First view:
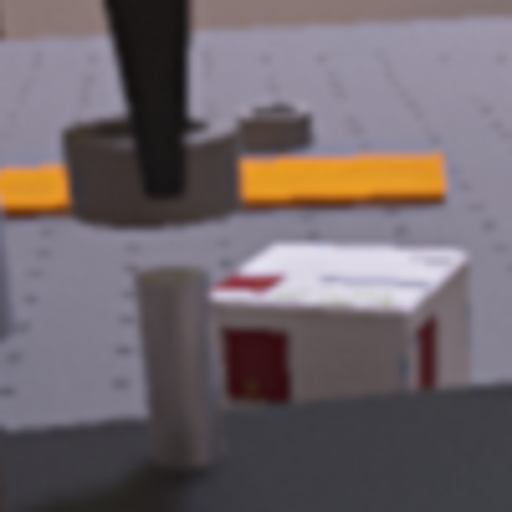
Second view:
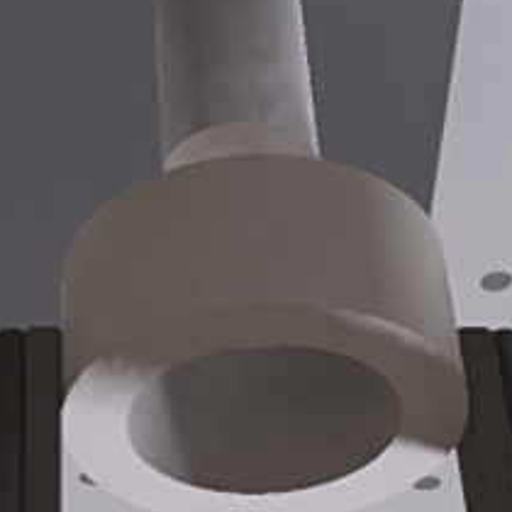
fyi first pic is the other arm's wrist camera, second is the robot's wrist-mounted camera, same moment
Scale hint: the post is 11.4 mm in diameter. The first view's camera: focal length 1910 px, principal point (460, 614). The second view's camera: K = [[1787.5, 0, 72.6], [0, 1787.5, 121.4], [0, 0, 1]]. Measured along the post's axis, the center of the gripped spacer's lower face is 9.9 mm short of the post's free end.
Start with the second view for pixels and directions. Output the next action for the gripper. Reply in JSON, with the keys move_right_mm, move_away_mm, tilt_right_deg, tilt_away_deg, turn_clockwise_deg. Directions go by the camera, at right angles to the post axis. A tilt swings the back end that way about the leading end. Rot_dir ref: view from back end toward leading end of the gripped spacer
{"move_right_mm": -0.2, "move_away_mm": 1.1, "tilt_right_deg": 0, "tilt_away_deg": 0, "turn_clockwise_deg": 0}
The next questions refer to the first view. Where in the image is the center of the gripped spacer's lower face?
(157, 209)
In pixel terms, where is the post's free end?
(171, 274)
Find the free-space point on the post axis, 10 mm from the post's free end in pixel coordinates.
(165, 208)
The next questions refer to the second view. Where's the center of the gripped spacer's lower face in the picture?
(251, 274)
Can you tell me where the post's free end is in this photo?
(241, 174)
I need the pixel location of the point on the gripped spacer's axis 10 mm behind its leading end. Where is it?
(261, 399)
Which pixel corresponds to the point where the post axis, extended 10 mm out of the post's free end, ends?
(250, 285)
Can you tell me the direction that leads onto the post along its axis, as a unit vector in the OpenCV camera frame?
[0.00, -0.74, 0.67]
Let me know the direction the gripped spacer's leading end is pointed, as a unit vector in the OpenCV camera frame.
[0.00, -0.74, 0.67]
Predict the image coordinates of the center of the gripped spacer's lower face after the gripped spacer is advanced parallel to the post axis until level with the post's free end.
(242, 164)
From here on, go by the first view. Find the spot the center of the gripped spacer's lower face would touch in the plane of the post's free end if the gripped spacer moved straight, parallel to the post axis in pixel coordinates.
(164, 275)
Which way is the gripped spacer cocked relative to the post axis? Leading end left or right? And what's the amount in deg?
0 degrees
